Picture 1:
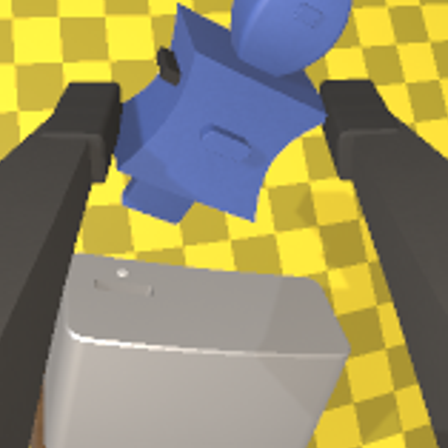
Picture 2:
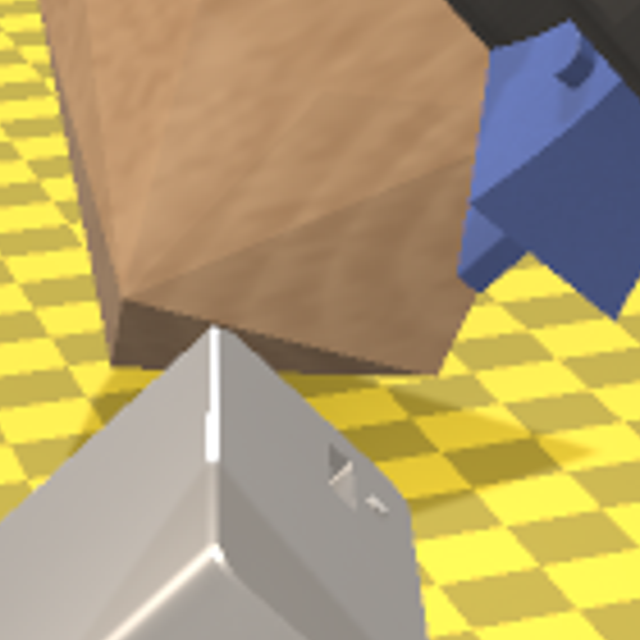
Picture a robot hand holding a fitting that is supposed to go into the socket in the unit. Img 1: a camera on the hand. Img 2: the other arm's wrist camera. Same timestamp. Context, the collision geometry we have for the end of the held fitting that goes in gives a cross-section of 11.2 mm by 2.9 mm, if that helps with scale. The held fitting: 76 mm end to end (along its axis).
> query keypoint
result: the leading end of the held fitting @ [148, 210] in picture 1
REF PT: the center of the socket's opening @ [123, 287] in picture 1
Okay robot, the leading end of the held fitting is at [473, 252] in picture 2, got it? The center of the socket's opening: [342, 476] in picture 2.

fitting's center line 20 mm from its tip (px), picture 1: [210, 122]
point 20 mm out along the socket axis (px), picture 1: [143, 203]
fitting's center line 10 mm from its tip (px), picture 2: [549, 185]
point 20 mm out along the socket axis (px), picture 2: [502, 331]
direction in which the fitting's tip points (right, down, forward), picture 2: [-0.71, 0.54, 0.45]
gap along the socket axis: 23 mm
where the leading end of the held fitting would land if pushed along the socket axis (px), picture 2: [285, 422]
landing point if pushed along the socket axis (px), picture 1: [124, 311]

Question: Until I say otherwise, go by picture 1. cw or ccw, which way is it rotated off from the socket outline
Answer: ccw

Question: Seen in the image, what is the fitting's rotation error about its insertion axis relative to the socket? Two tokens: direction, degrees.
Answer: anticlockwise 4

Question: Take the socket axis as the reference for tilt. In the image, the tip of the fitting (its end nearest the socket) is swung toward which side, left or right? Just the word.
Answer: left

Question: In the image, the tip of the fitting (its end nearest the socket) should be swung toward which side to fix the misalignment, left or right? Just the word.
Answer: right

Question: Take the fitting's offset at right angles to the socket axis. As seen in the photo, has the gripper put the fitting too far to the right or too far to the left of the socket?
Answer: It has put it too far to the right.

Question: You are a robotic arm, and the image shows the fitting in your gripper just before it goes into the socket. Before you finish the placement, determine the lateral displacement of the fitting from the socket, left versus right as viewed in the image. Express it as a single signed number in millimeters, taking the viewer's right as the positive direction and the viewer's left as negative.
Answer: +1 mm

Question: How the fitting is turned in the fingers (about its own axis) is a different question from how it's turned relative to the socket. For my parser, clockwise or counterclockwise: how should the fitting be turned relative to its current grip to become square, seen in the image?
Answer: clockwise

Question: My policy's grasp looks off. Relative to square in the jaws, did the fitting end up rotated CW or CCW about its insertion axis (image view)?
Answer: CCW

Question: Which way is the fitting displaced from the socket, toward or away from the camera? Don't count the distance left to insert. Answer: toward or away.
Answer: toward

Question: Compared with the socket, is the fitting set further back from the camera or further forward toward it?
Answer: Further forward

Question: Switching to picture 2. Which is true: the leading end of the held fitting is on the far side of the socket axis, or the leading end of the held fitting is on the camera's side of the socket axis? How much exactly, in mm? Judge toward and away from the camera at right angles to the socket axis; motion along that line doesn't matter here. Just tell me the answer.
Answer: 2 mm to the camera's side

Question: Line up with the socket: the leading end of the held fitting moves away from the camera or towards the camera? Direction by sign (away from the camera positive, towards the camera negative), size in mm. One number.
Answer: 2
